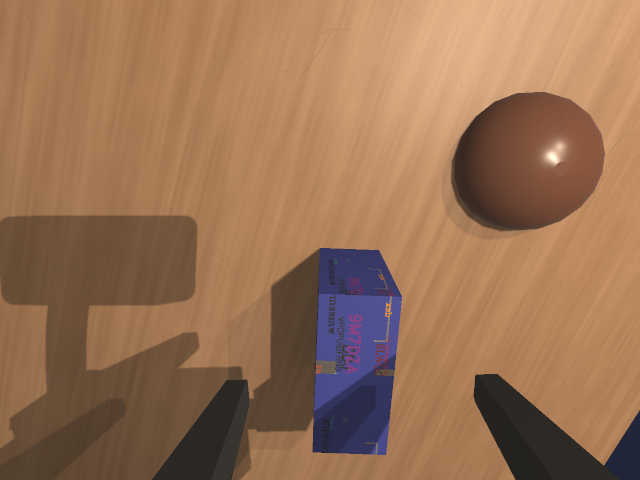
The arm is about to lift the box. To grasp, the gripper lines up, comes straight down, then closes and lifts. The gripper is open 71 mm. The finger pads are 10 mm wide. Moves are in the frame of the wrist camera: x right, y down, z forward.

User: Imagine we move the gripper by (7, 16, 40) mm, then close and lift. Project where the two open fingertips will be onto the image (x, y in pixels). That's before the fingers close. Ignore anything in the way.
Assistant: (281, 391) and (451, 387)

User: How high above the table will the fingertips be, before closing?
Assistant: 67 mm

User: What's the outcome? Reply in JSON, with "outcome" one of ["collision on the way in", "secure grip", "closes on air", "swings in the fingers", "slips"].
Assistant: {"outcome": "closes on air"}
